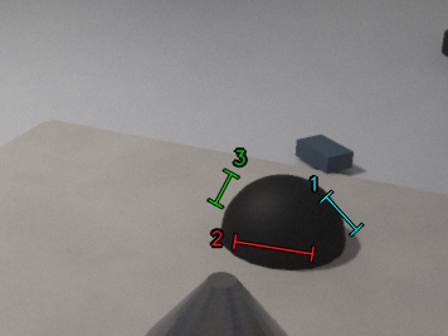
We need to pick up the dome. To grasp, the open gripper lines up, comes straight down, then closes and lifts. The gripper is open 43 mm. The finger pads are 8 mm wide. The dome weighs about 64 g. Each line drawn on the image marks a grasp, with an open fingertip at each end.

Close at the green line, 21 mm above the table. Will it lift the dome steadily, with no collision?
No
